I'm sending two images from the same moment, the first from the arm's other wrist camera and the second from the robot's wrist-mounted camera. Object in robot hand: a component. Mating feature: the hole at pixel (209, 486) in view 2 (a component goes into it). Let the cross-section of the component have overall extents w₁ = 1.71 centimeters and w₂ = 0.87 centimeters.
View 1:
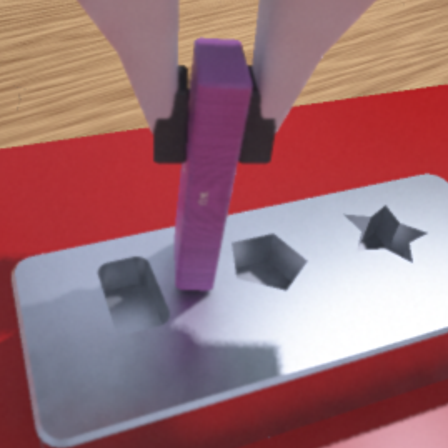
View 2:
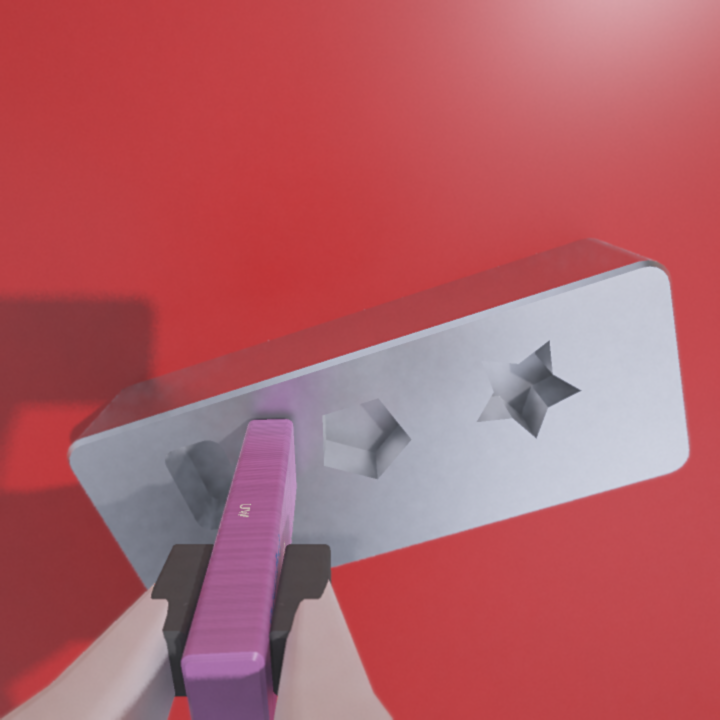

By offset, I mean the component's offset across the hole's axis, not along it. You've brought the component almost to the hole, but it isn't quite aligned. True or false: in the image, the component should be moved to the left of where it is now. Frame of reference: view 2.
True
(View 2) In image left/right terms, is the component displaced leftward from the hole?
No
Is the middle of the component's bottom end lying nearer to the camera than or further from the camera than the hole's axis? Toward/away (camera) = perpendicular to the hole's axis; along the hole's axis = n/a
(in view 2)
Nearer
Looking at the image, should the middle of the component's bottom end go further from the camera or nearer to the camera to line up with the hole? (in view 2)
Further
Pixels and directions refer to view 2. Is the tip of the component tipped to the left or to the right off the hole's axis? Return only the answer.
Left
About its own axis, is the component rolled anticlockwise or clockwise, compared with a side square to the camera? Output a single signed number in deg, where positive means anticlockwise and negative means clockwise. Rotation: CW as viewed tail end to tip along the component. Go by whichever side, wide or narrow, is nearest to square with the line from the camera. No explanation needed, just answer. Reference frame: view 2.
12
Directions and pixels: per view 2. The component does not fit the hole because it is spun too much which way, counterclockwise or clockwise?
clockwise
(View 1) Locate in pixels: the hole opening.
[132, 292]
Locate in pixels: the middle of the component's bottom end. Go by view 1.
[192, 262]
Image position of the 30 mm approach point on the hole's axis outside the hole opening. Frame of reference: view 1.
[131, 189]
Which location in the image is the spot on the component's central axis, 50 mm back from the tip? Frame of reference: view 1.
[220, 68]
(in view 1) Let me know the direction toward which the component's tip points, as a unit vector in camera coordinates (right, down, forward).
[-0.06, 0.73, 0.68]
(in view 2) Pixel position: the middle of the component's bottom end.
[273, 455]
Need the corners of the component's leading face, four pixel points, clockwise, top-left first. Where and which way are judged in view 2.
[250, 421], [290, 420], [294, 488], [256, 489]
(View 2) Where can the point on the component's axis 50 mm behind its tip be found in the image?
[230, 698]
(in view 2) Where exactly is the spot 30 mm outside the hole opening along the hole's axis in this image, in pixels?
[163, 602]
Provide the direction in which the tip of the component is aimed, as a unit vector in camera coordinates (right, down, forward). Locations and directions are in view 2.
[-0.06, -0.37, 0.93]
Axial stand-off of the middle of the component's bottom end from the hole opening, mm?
1.3 mm
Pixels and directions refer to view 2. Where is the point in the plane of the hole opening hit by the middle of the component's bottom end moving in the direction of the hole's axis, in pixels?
[274, 452]
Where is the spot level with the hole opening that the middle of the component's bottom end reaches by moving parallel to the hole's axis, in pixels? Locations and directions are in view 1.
[192, 266]
